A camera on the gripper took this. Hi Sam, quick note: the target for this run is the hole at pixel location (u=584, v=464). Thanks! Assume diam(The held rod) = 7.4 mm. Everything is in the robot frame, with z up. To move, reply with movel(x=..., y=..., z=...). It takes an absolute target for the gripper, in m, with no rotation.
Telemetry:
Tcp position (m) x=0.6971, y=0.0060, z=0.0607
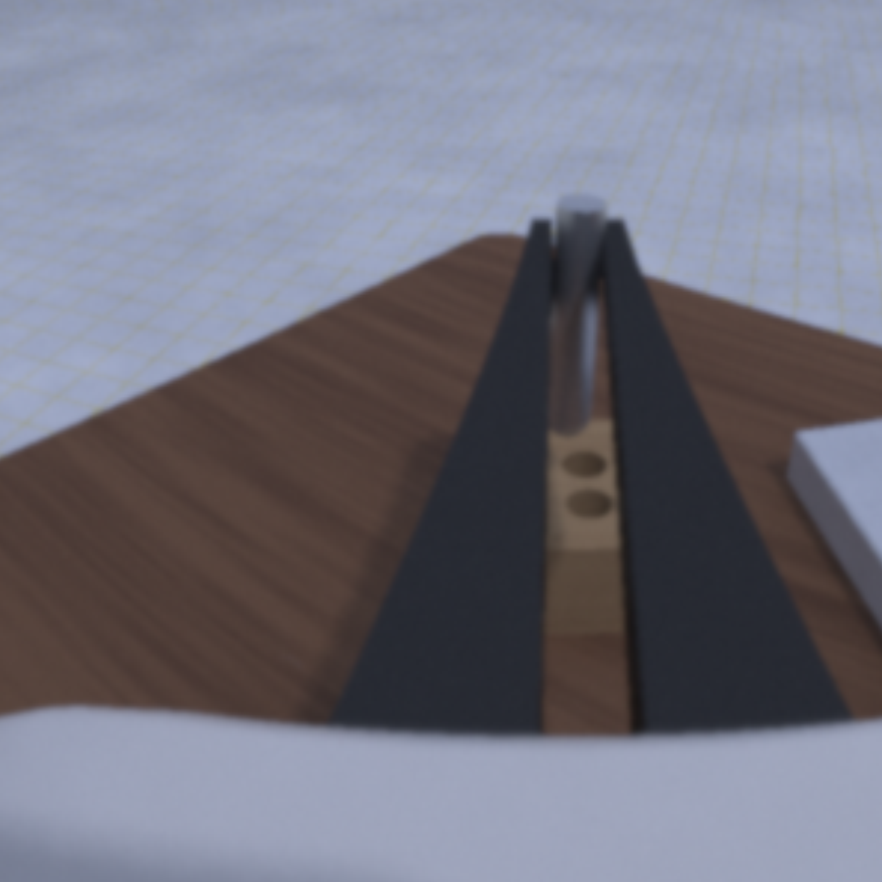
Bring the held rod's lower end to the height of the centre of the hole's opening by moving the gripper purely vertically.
movel(x=0.6971, y=0.0060, z=0.0503)

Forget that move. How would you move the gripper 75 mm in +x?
movel(x=0.7721, y=0.0060, z=0.0607)
